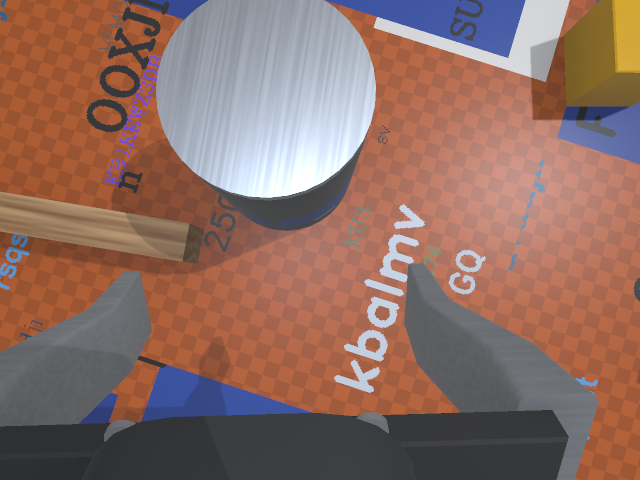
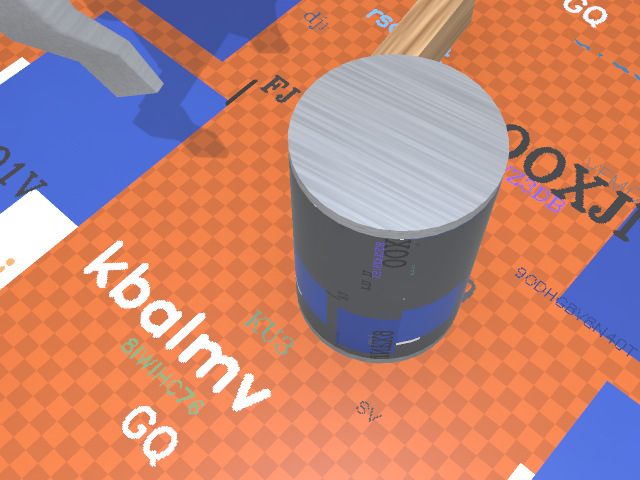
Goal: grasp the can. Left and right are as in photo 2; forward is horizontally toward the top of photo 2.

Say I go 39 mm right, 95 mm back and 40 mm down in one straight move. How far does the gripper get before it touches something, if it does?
About 86 mm
